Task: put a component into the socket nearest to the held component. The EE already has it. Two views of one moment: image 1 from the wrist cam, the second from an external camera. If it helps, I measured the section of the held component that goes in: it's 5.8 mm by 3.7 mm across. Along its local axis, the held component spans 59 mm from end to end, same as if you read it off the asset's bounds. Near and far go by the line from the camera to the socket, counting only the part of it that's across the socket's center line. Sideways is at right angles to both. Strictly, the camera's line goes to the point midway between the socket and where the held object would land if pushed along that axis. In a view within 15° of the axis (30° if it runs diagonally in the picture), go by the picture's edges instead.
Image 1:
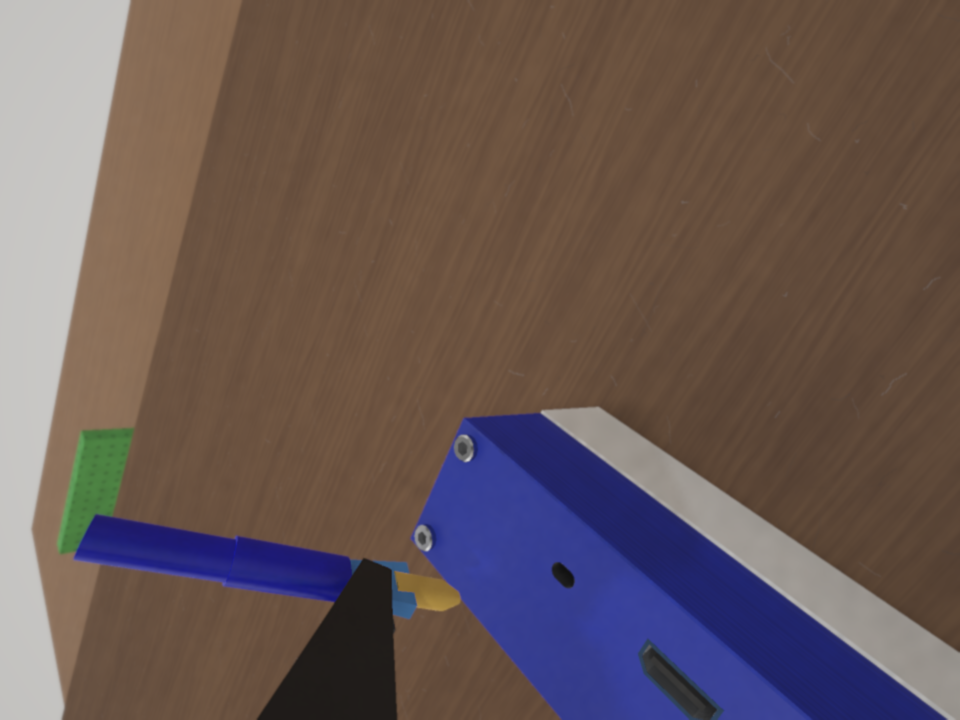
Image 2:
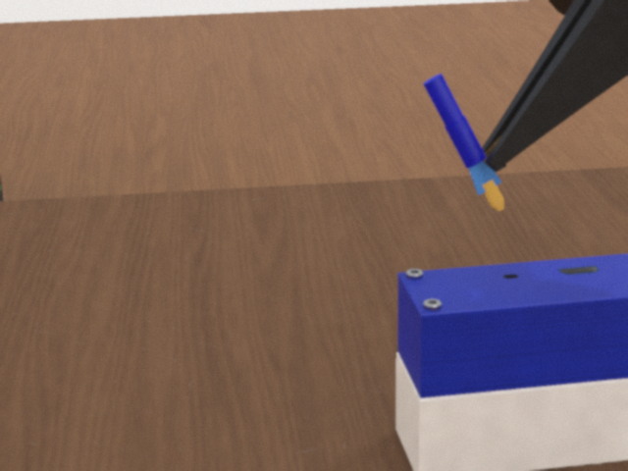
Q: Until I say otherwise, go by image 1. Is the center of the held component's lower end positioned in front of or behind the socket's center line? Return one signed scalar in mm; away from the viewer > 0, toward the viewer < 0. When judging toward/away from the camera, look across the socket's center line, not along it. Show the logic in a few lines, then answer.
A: Image 1: tip at (457, 597), socket at (562, 575)
Image 2: tip at (501, 209), socket at (510, 276)
Let g be the gap along the axis, d the offset away from image 1's camera, and s the offset downward in image 1
s ≈ -4.4 mm
In image 1 it looks 19.1 mm out along the axis: 0.6 g + 0.8 d + 0.02 s = 19.1
In image 2 it looks 25.5 mm out along the axis: 0.92 g - 0.39 d - 0.07 s = 25.5
Solving: g = 28.5 mm, d = 2.6 mm
So: 2.6
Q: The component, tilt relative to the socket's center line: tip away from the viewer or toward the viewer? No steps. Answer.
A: Toward
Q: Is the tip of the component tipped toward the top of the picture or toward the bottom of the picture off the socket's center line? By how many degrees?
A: Down, 26°
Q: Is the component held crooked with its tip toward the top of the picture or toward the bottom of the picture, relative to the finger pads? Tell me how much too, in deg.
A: Down, 1°
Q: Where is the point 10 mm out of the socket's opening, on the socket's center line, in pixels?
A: (536, 588)
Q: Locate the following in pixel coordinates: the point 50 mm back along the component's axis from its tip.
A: (155, 547)
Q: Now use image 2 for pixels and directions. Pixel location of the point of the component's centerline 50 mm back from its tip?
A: (442, 98)
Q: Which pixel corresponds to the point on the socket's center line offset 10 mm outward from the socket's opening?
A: (511, 252)
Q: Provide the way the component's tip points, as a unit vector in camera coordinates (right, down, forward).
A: [0.48, 0.82, 0.30]
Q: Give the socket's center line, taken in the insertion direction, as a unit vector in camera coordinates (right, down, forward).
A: [0.02, 0.93, 0.37]
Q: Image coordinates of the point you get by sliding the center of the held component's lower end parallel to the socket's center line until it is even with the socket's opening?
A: (498, 277)
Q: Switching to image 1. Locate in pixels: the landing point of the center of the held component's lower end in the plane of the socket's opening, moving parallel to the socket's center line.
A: (546, 559)
